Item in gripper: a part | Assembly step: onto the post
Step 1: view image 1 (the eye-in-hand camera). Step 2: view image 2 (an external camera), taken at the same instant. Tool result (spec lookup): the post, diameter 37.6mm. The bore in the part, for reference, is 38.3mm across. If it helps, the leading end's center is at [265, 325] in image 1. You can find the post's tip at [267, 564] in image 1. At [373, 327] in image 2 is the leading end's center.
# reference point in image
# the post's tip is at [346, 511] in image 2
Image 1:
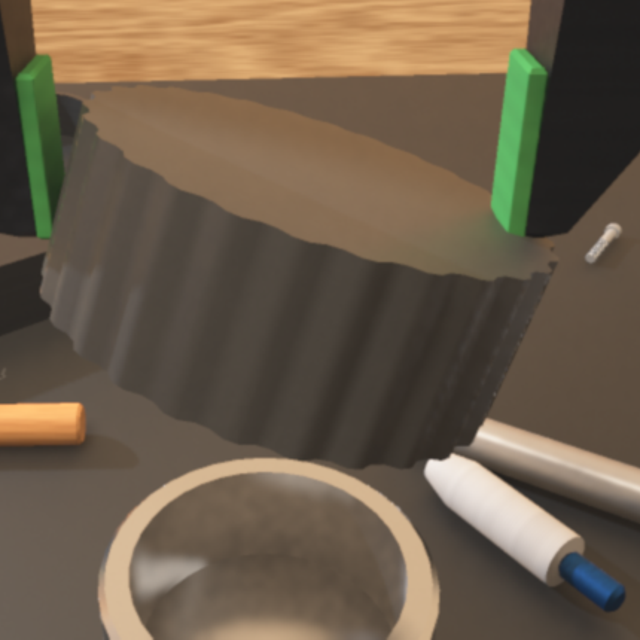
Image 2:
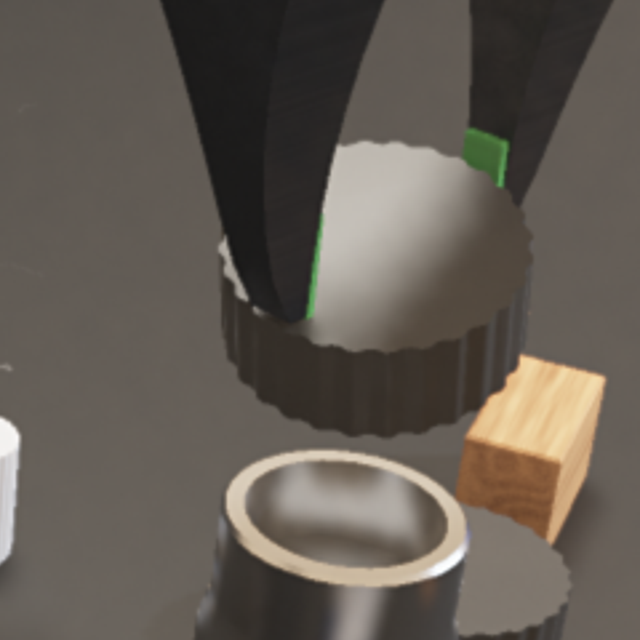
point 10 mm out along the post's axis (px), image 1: [266, 495]
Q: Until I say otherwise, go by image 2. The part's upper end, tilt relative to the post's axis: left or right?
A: left
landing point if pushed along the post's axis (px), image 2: [346, 512]
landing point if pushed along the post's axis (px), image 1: [267, 564]
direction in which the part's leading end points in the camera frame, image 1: [-0.28, 0.90, 0.33]
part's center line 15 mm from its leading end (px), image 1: [314, 182]
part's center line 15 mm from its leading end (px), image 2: [375, 250]
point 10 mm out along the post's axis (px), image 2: [354, 454]
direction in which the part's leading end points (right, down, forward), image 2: [0.02, 0.71, 0.70]
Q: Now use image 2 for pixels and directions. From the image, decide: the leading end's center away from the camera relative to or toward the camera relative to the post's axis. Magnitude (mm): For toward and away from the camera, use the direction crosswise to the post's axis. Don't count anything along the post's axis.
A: 0.0 mm
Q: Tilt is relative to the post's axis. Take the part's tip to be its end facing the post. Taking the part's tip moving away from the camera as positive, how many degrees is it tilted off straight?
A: 18.0°
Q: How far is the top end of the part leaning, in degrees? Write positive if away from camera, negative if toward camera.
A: -18.0°
